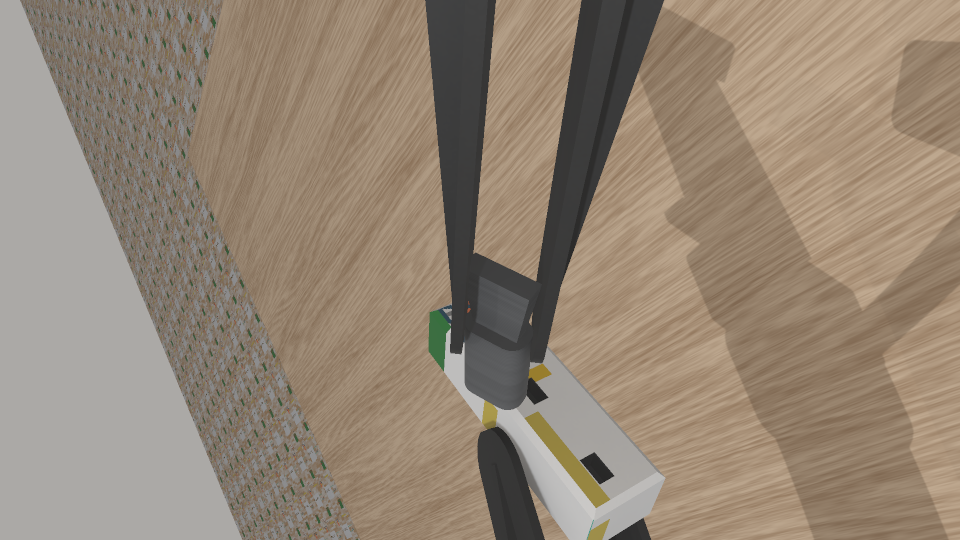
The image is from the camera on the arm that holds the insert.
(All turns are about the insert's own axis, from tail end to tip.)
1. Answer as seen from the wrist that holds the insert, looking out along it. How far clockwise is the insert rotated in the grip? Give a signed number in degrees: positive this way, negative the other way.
+28
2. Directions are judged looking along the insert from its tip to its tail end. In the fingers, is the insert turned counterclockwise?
yes
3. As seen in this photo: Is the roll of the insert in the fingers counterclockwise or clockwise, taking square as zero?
clockwise
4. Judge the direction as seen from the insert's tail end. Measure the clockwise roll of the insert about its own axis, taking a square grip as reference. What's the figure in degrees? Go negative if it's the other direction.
+28
